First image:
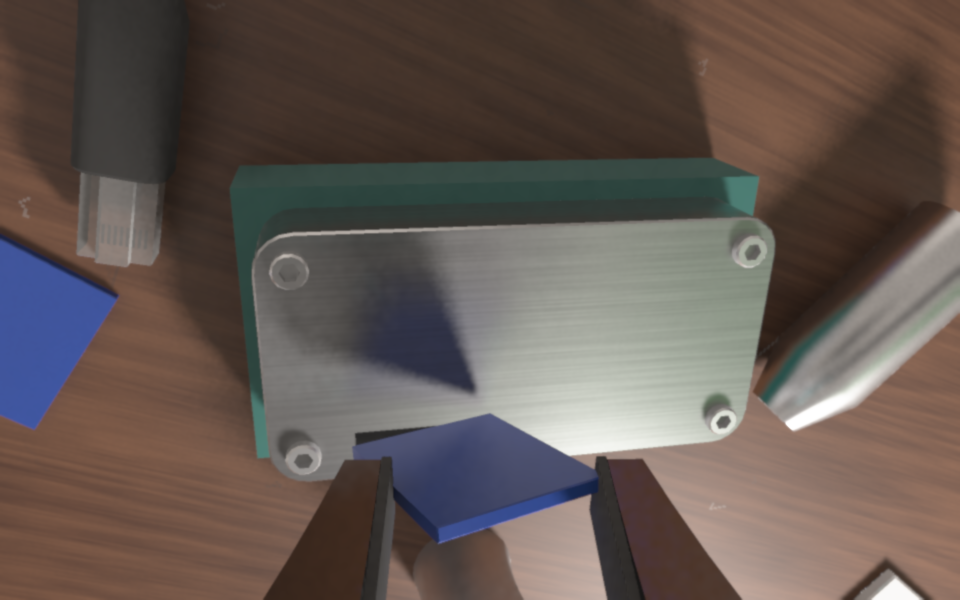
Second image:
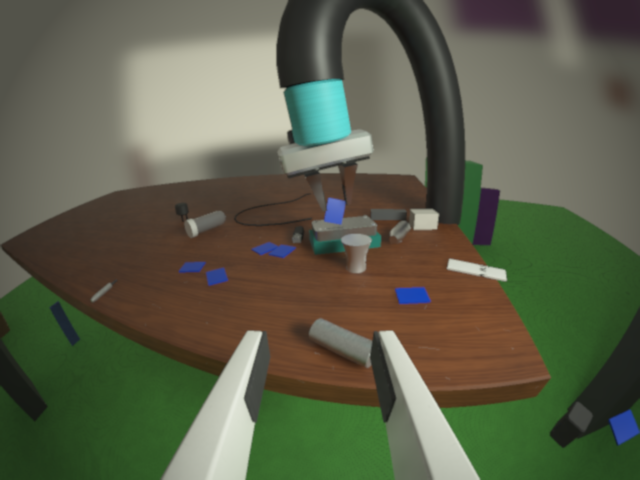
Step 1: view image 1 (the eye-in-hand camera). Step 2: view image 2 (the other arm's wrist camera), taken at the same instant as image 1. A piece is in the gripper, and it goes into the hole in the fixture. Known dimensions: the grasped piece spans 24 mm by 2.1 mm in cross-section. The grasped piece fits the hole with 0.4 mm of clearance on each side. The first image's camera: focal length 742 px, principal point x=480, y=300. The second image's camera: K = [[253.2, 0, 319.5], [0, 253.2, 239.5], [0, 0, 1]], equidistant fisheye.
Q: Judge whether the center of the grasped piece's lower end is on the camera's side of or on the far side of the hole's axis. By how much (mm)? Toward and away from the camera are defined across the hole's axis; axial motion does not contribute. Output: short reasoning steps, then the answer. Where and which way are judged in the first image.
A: The first image: leading end at x=424, y=434, hole at x=429, y=434
The second image: leading end at x=332, y=223, hole at x=334, y=227
Let g be the gap along the axis, d the offset away from the first image's camera, and s the offset to the right in the first image
s ≈ -0.9 mm
In the first image it looks -0.2 mm out along the axis: 0.55 g + 0.84 d + 0.01 s = -0.2
In the second image it looks 6.4 mm out along the axis: 0.94 g - 0.32 d + 0.14 s = 6.4
Solving: g = 5.6 mm, d = -3.9 mm
So: Camera's side, 3.9 mm

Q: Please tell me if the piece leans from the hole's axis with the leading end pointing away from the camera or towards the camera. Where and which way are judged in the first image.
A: Away

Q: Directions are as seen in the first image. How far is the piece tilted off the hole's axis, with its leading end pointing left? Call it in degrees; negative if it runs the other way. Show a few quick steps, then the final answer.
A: Leading end at x=424, y=434
30 mm back along its center line: x=518, y=502
If it were straight, that would be at x=456, y=565
The difference has a component of 75.4 px right
At about 8.05 px/mm, that's 75.4 / 8.05 = 9.4 mm
Its rear end leans asin(9.4 / 30) = 18° that way, so its leading end points left
So: 18

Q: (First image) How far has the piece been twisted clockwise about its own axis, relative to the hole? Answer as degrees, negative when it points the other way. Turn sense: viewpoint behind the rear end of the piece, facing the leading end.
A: -1
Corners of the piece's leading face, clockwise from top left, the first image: x=351, y=446, x=489, y=412, x=490, y=424, x=353, y=459
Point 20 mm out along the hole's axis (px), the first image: x=448, y=508
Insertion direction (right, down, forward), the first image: [-0.20, -0.37, 0.91]
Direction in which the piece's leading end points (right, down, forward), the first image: [-0.46, -0.12, 0.88]
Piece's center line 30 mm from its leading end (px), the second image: x=336, y=201
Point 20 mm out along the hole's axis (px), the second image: x=334, y=213
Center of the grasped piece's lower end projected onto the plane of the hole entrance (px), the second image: x=332, y=227
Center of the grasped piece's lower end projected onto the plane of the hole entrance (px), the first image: x=419, y=416

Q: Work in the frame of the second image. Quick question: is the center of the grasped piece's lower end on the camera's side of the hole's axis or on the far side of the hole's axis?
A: Far side
